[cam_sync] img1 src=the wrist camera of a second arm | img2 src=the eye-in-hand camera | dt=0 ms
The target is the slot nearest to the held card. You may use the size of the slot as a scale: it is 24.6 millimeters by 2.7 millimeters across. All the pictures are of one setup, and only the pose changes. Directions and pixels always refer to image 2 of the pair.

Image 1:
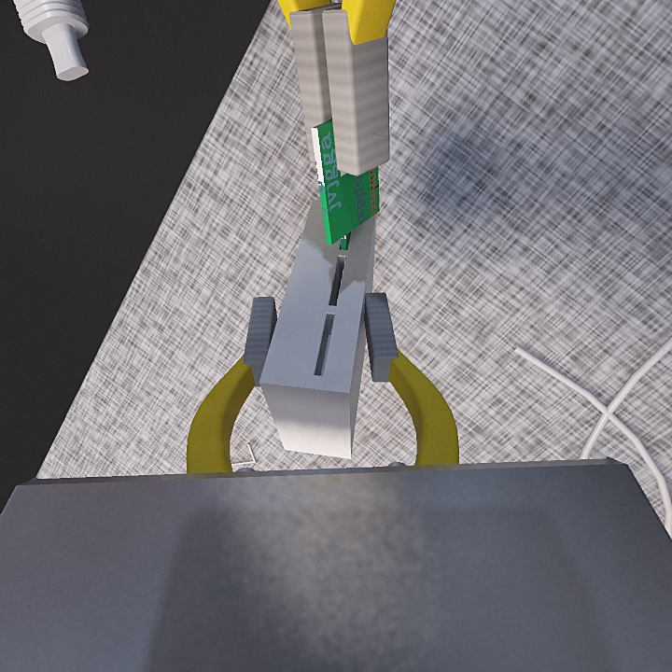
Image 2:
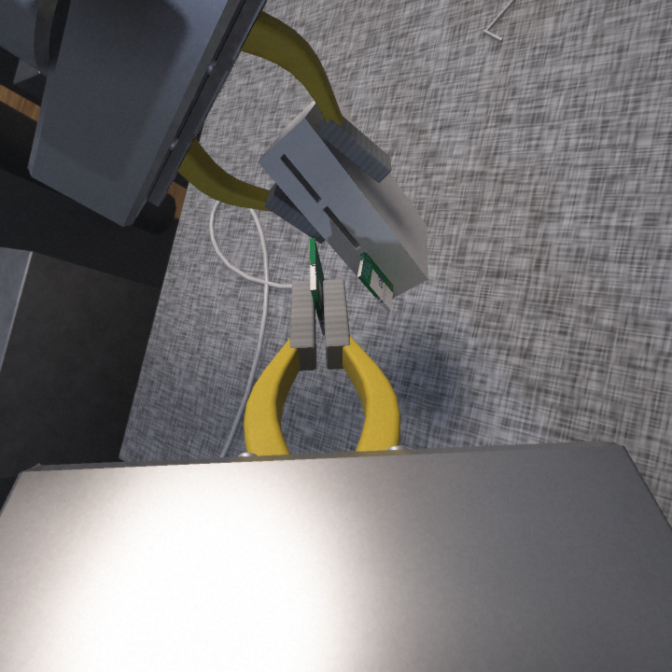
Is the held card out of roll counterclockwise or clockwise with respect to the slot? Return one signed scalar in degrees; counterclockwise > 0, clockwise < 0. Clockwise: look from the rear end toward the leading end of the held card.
-31
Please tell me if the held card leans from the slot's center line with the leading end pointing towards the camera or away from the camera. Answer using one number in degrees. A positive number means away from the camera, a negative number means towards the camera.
-2
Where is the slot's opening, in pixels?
(342, 228)
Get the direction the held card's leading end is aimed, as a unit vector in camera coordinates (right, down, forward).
[-0.03, -0.73, 0.69]

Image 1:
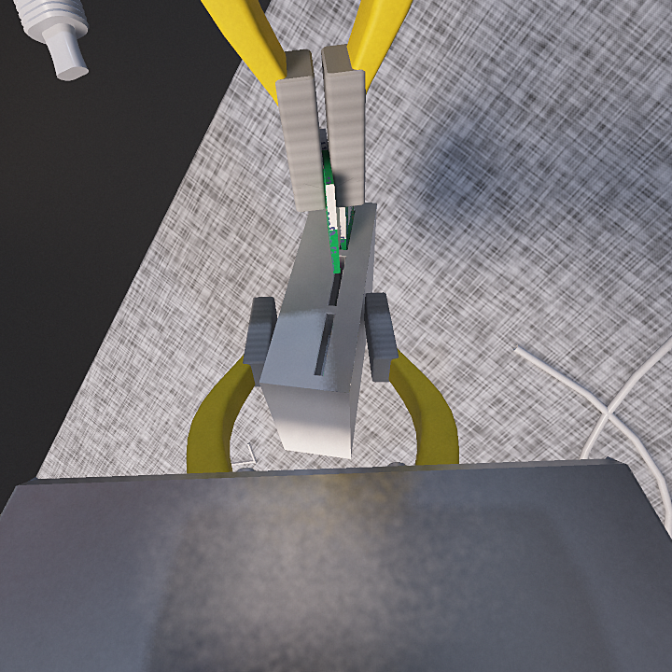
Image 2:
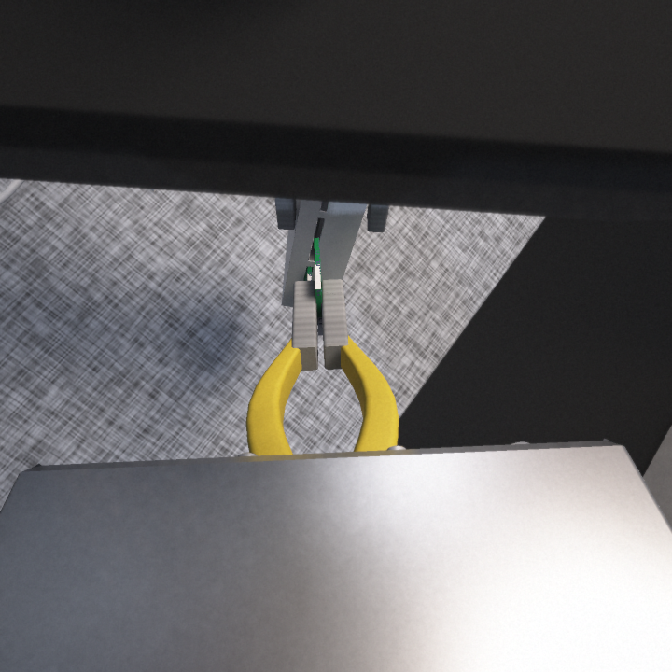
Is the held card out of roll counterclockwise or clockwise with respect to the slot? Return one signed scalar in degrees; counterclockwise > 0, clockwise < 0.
14
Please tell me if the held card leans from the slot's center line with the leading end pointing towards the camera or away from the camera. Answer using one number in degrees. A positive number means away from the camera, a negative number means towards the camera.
3
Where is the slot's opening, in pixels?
(316, 240)
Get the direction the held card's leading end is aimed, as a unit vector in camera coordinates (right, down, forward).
[-0.03, -0.73, 0.69]

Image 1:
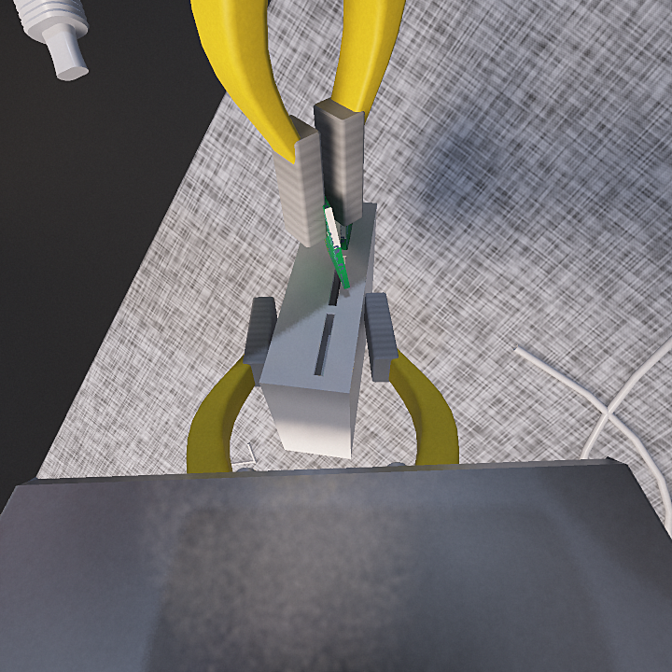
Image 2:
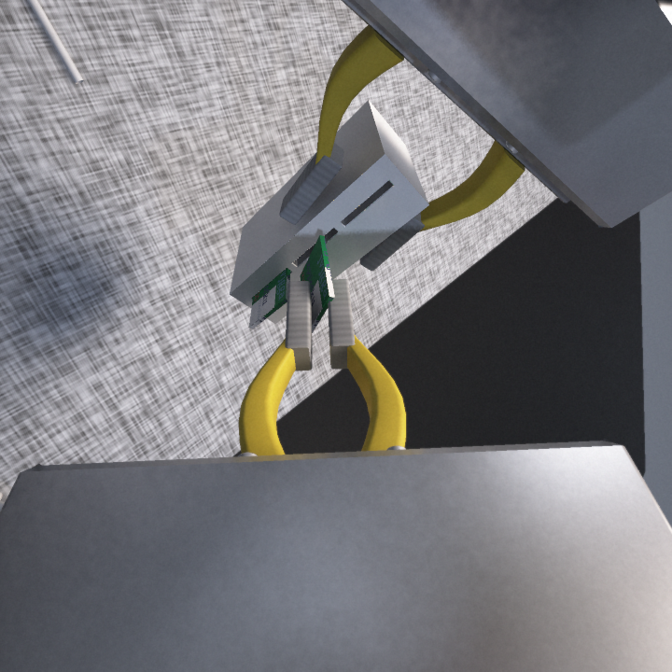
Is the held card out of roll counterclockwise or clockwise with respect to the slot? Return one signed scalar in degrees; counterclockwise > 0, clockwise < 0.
25
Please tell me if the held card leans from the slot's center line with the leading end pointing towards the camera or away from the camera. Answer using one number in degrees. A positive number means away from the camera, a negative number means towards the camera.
-9
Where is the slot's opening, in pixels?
(314, 248)
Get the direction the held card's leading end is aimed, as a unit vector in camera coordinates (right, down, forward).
[-0.11, -0.82, 0.57]

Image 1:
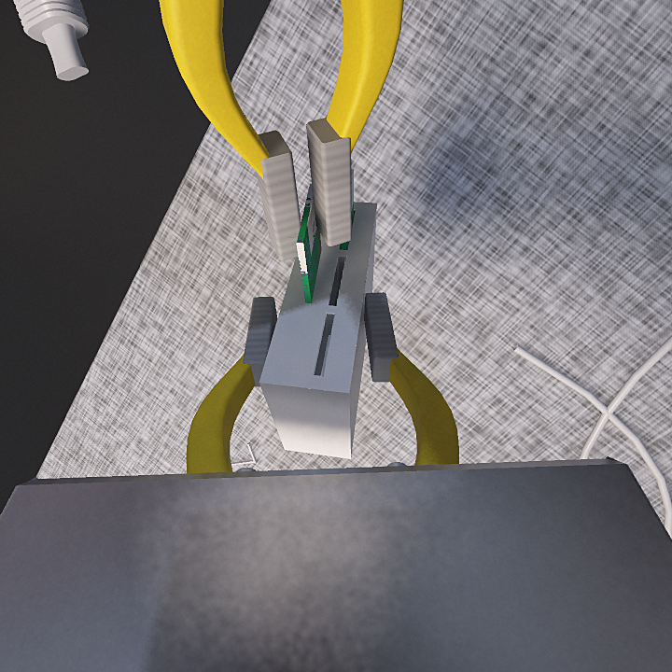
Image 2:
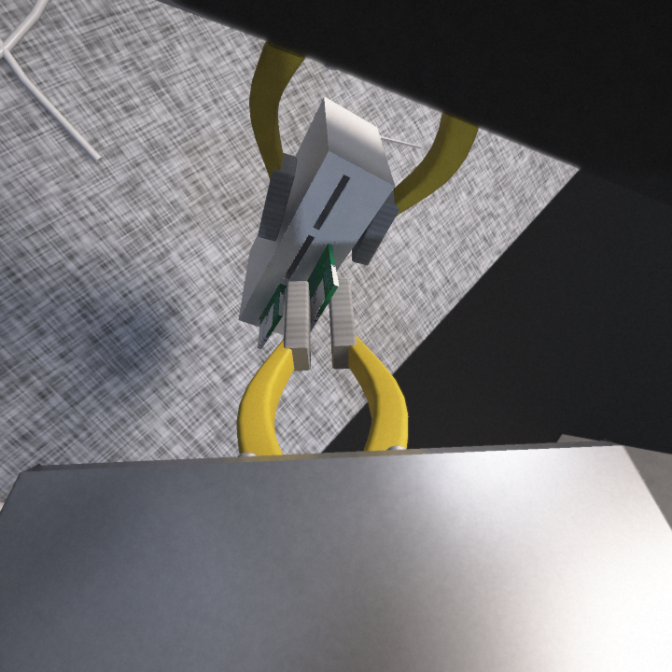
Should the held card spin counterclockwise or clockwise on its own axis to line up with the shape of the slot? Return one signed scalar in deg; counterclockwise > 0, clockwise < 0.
-1
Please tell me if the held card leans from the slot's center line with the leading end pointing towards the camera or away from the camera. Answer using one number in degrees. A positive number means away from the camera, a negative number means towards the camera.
8
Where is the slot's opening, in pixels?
(298, 258)
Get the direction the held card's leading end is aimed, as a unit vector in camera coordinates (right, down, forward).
[-0.06, -0.62, 0.78]
